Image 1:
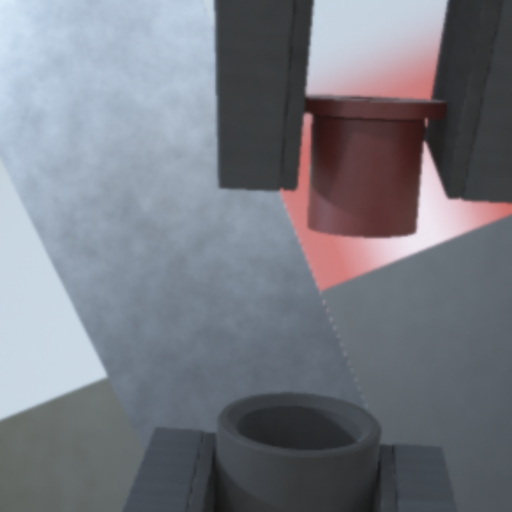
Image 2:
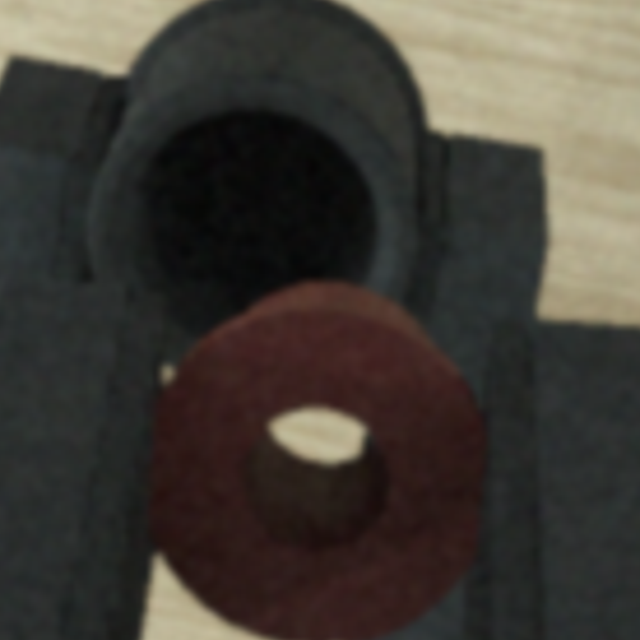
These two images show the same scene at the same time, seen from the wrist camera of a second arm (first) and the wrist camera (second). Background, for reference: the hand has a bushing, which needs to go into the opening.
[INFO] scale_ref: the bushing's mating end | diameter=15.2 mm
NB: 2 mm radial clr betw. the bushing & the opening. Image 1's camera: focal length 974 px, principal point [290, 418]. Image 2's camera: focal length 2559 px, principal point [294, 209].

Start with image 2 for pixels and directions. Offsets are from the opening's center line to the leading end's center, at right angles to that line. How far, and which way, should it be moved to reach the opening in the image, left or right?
7 mm left
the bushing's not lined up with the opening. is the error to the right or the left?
to the right
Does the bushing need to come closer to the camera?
Yes.
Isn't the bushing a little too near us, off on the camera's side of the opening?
No
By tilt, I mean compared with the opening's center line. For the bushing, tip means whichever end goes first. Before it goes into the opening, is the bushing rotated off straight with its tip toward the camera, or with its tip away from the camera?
It's rotated with its tip away from the camera.
